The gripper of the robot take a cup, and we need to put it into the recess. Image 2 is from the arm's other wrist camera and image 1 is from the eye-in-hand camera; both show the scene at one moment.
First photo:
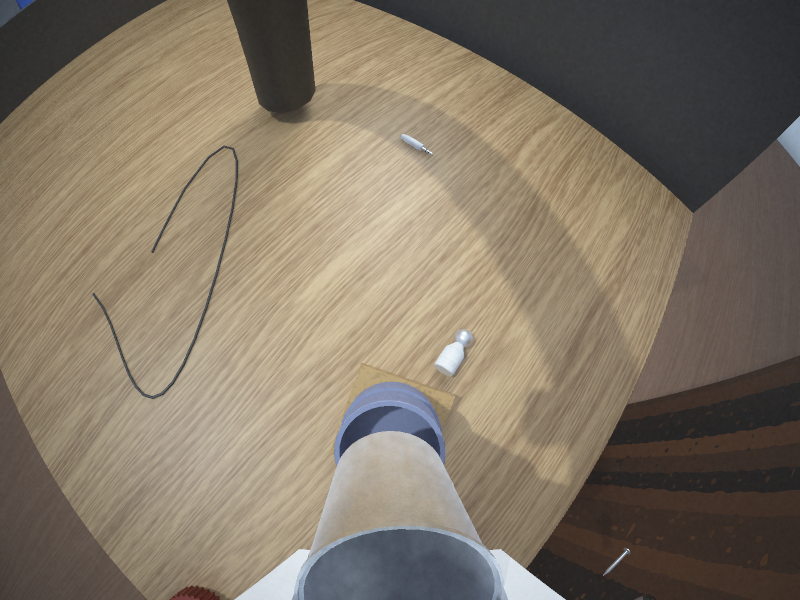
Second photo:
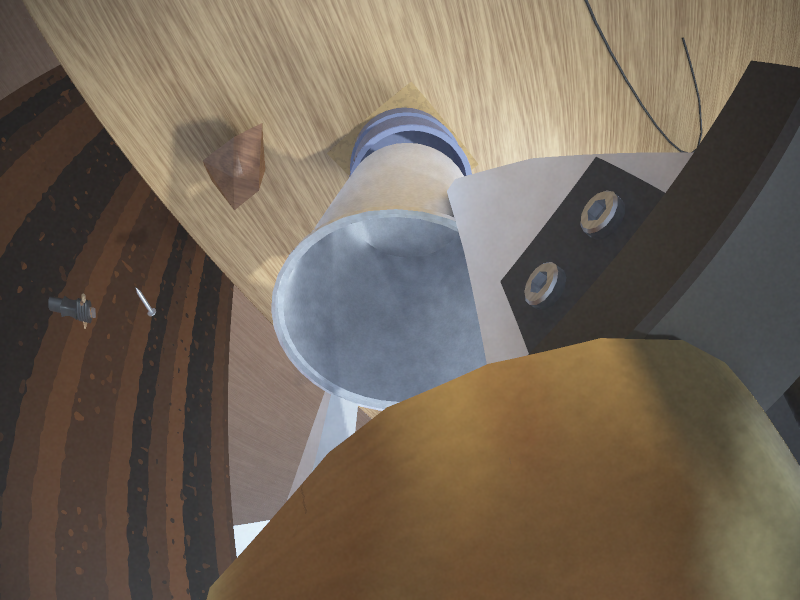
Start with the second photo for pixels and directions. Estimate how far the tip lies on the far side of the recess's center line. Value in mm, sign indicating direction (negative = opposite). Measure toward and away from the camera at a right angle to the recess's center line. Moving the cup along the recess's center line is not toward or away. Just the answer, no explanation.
-2
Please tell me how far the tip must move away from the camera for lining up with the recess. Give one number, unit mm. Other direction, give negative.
2
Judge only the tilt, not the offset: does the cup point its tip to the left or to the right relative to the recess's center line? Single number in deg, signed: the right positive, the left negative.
5
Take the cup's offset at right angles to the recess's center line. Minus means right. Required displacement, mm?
-4 mm
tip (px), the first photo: [390, 481]
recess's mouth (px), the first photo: [389, 454]
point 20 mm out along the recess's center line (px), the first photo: [388, 466]
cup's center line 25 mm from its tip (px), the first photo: [392, 506]
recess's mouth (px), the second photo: [411, 185]
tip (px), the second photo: [407, 203]
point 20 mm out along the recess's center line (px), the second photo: [414, 198]
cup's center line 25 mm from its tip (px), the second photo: [405, 226]
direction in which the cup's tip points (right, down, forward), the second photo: [0.05, -0.58, 0.82]
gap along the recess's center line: 31 mm
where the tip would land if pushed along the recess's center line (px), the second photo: [403, 183]
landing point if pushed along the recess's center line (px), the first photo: [391, 461]
